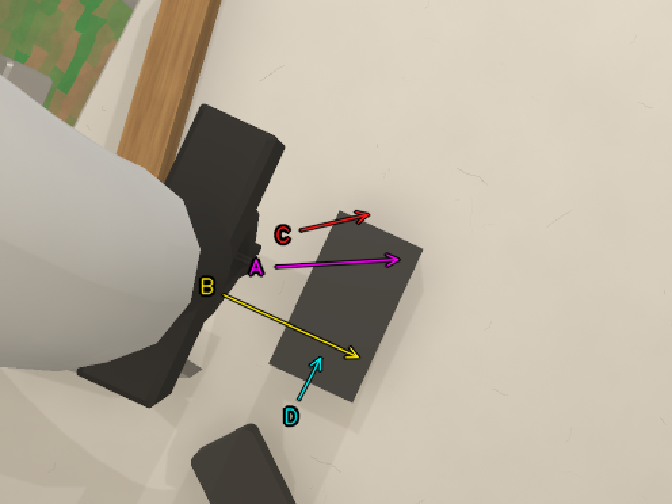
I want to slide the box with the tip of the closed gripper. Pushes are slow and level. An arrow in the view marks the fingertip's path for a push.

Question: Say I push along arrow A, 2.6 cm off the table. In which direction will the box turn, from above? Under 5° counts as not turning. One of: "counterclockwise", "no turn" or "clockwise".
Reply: clockwise
